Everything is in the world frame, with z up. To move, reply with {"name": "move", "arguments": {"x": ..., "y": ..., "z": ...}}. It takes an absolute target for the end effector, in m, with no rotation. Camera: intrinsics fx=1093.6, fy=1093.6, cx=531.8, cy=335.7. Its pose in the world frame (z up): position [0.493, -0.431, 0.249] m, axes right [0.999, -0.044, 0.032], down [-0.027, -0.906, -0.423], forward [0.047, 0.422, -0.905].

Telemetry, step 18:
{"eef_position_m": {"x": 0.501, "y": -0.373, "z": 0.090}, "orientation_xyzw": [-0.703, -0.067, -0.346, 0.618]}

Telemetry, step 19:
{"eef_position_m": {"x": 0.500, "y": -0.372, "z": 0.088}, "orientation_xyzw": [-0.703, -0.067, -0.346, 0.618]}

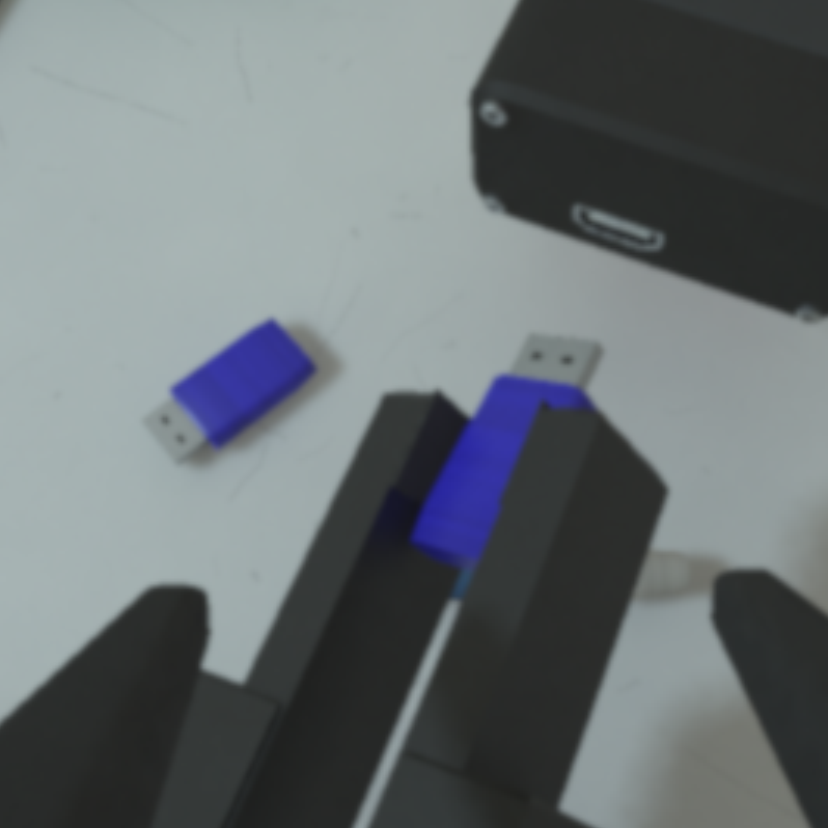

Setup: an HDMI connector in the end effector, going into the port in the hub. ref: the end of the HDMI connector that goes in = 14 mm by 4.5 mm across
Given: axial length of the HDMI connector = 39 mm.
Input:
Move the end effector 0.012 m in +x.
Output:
{"name": "move", "arguments": {"x": 0.512, "y": -0.372, "z": 0.088}}
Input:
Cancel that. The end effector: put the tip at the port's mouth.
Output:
{"name": "move", "arguments": {"x": 0.510, "y": -0.347, "z": 0.082}}
